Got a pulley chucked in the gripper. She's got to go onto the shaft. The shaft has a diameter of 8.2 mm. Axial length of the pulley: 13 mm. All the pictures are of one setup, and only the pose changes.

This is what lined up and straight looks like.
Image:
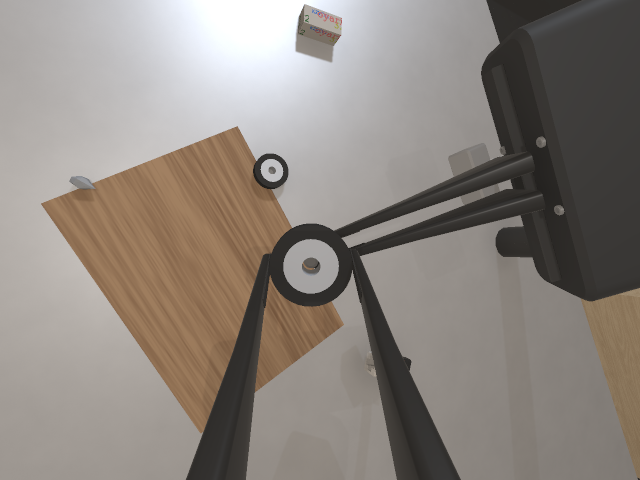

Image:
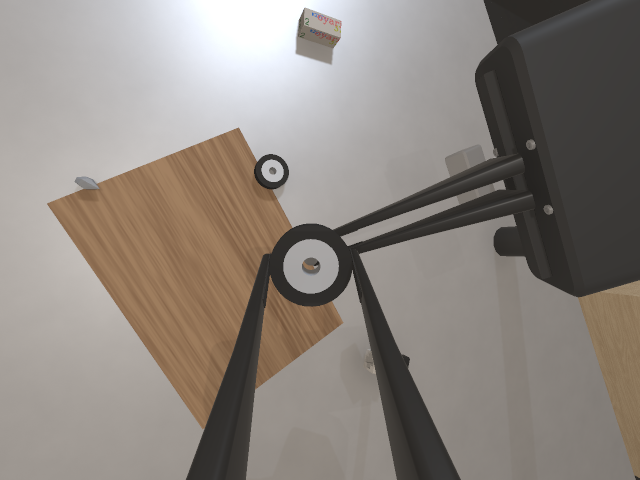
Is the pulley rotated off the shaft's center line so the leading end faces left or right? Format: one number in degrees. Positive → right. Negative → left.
0
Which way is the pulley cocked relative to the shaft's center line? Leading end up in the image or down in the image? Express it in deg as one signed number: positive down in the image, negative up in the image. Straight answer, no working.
0
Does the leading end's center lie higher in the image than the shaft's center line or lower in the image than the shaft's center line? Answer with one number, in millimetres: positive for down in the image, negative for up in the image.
0.0
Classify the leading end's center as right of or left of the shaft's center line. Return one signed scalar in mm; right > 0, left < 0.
0.0
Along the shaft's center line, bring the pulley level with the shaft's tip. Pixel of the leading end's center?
(310, 259)

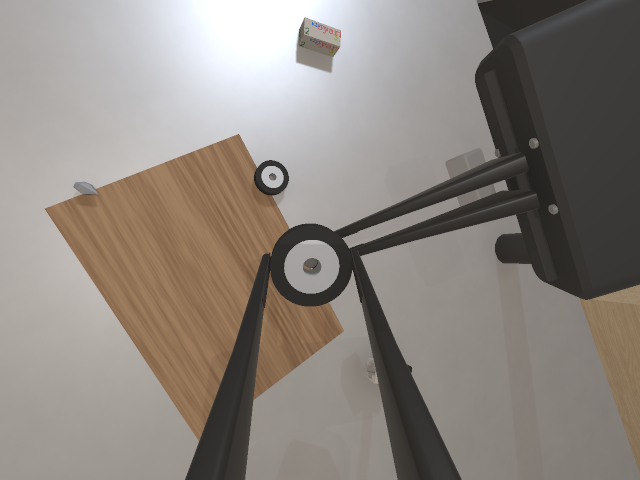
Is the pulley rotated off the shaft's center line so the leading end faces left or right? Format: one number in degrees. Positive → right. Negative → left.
-5
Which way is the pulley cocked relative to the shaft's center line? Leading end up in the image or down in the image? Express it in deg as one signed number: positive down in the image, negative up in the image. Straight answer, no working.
-3
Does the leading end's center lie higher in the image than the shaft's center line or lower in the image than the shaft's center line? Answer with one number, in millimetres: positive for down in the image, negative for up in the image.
-0.3
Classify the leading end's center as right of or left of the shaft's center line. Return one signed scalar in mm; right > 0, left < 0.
-0.4
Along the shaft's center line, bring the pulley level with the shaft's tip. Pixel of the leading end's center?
(309, 260)

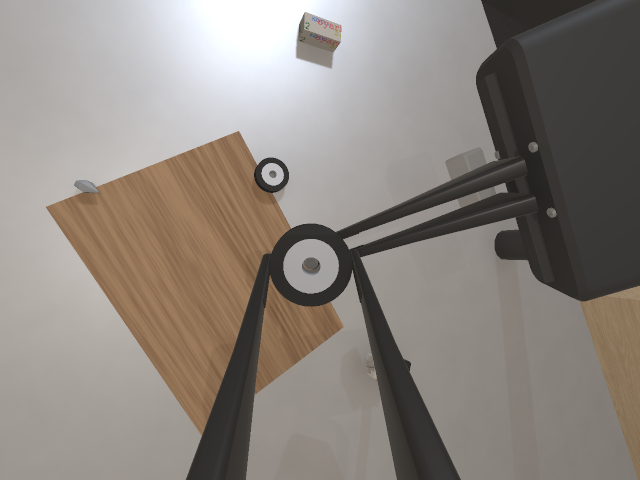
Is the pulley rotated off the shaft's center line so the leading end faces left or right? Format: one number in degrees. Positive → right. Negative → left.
0
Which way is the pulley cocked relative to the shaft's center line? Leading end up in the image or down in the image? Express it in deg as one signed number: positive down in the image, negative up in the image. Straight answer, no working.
0
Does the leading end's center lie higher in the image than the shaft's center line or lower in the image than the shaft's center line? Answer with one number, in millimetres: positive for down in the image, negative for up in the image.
-1.5
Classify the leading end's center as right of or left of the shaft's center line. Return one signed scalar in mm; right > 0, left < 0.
-0.1
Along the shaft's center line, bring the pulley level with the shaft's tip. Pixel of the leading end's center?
(310, 260)

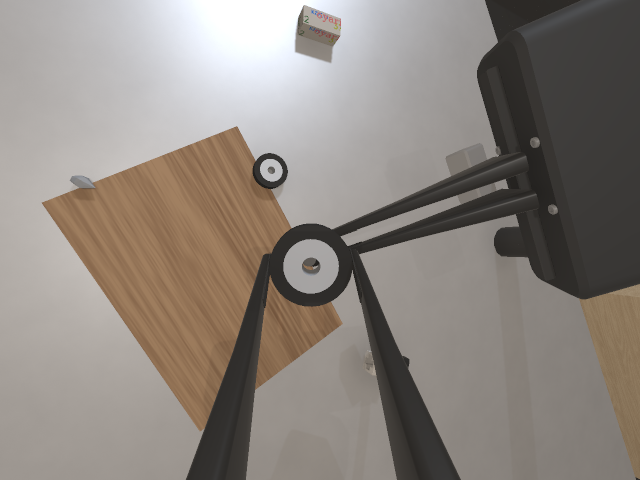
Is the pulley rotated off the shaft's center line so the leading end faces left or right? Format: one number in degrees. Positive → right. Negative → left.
0
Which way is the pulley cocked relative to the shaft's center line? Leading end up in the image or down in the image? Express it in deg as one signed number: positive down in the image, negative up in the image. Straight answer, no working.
0
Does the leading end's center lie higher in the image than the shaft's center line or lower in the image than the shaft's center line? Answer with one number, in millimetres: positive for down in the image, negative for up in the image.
0.4
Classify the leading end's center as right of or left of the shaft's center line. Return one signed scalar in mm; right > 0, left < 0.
1.2
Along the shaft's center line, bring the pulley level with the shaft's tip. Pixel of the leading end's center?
(310, 260)

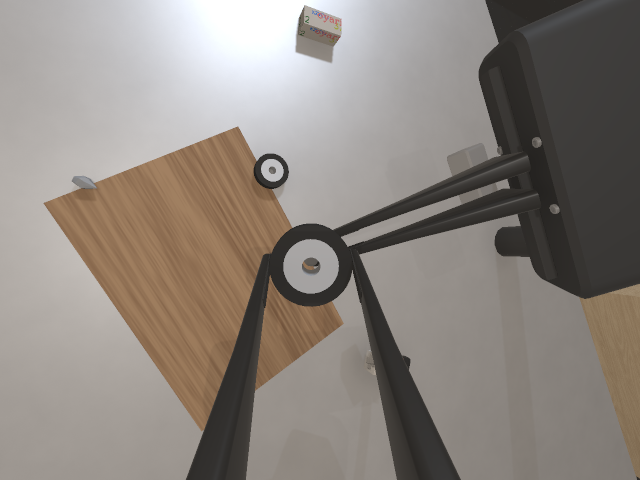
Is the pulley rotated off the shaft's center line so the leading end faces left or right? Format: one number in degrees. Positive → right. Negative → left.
0
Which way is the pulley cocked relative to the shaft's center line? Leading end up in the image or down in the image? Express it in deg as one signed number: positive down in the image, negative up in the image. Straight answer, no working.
0
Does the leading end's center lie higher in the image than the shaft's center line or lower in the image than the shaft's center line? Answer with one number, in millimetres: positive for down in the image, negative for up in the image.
0.4
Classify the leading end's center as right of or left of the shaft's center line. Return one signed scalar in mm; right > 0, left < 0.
-0.1
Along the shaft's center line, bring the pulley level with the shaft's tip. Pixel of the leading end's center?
(310, 260)
